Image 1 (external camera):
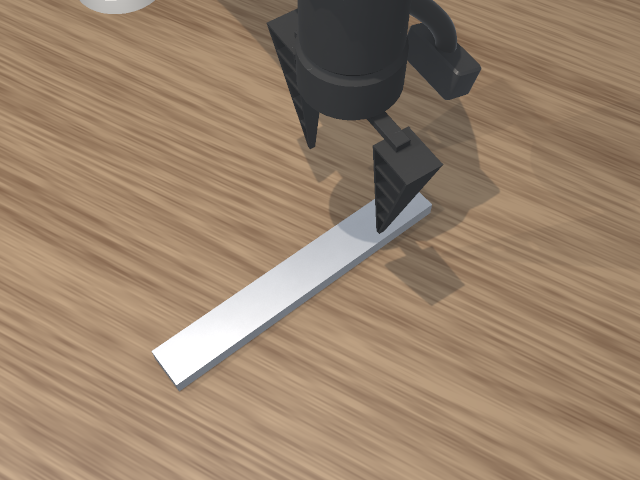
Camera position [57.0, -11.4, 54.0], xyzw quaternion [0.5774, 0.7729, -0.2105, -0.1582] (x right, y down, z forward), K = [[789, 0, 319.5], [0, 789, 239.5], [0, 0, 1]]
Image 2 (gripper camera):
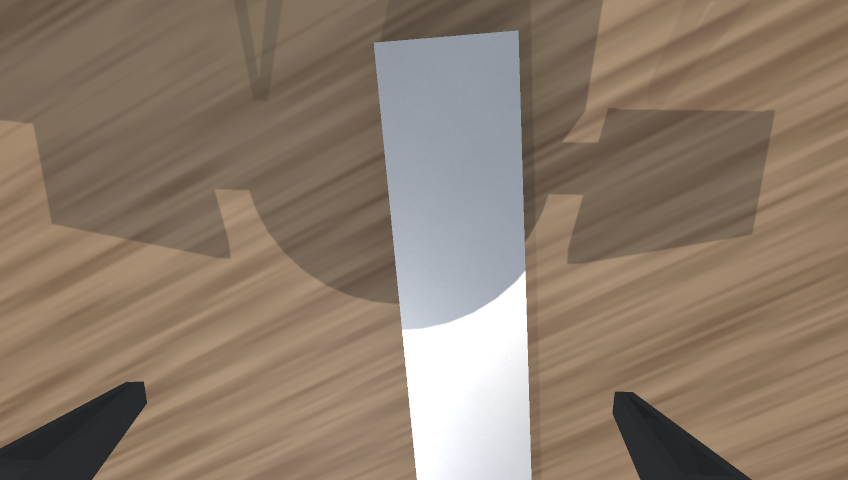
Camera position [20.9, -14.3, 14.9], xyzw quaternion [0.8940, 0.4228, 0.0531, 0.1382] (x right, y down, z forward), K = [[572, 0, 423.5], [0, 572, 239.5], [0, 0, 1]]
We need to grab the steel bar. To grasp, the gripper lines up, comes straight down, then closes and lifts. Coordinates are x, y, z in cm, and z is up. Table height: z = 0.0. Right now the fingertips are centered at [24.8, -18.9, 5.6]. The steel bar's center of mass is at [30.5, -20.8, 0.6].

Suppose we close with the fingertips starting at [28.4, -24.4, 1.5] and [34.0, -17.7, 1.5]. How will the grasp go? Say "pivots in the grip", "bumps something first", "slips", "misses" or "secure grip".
misses
